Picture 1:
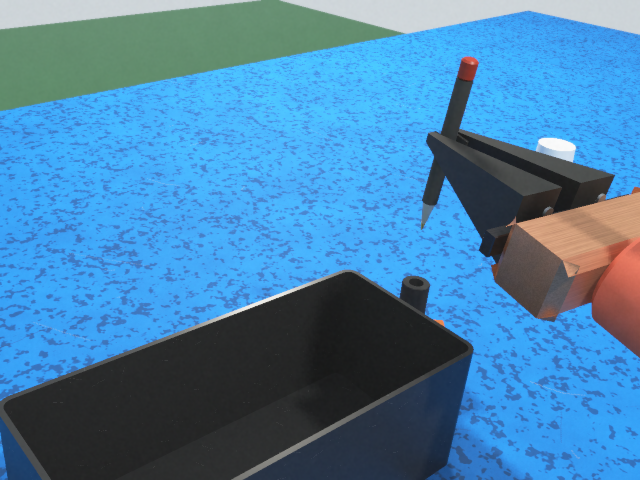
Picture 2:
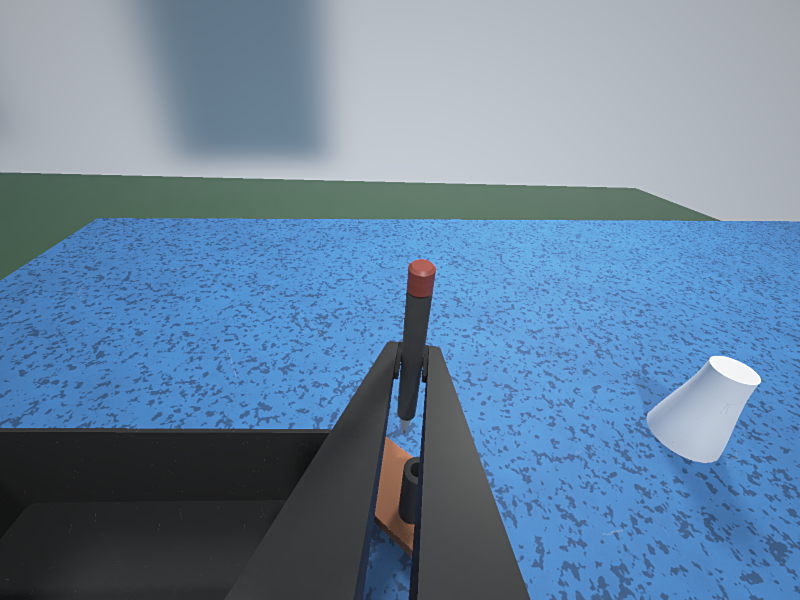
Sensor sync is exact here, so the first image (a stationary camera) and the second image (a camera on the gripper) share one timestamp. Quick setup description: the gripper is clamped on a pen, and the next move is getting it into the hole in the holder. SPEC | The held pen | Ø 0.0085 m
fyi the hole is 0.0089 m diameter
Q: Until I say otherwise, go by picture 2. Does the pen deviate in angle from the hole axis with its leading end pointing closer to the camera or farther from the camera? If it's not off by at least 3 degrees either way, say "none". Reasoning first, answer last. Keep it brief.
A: If it were straight, the pen would be seen about 36° from end-on
It's seen about 28° from end-on
Its top leans 36 - 28 = 8° closer to the camera, so its leading end points farther from the camera
Answer: farther

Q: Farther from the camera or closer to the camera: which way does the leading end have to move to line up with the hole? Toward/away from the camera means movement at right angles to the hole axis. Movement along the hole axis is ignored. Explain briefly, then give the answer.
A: Picture 2: leading end at (404,433), hole at (418,469)
Picture 1: leading end at (421,229), hole at (416,282)
Let g be the gap along the axis, d the offset away from picture 2's camera, and s the offset to the right in picture 2
s ≈ -10.1 mm
In picture 2 it looks 14.4 mm out along the axis: 0.52 g + 0.85 d + 0.04 s = 14.4
In picture 1 it looks 29.4 mm out along the axis: 0.86 g + 0.38 d + 0.33 s = 29.4
Solving: g = 41.6 mm, d = -8.0 mm
Answer: farther

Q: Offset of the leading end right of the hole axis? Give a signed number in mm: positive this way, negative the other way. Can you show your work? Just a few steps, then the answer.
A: Leading end at (404,433), hole at (418,469)
Gap along the axis ≈ 41.6 mm
Pushed straight in, it lands at (398,480)
Its miss has a component of 18.0 px left
Scale that way ≈ 1.79 px/mm
Offset = 18.0 / 1.79 = 10.1 mm
Answer: -10.1
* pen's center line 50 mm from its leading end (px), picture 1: (444,150)
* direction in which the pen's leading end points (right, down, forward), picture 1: [-0.15, 0.80, 0.58]
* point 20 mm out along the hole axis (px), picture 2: (421,448)
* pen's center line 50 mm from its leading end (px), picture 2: (411,369)
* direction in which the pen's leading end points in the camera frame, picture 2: [-0.05, 0.76, 0.65]
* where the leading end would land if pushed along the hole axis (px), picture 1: (410,292)

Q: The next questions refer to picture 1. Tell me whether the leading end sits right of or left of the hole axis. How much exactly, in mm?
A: left, 2.3 mm

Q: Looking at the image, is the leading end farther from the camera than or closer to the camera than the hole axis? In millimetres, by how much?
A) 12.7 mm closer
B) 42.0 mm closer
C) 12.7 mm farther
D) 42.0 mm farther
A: A
